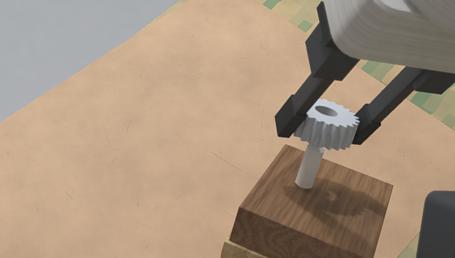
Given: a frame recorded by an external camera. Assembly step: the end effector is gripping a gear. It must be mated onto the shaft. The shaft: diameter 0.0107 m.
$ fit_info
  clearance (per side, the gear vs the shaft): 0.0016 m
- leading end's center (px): (318, 133)
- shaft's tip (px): (316, 145)
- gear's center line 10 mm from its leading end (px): (323, 118)
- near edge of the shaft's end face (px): (316, 147)
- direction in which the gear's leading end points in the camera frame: [-0.25, 0.88, 0.40]
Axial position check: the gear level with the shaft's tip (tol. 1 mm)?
no
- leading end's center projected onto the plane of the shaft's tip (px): (314, 145)
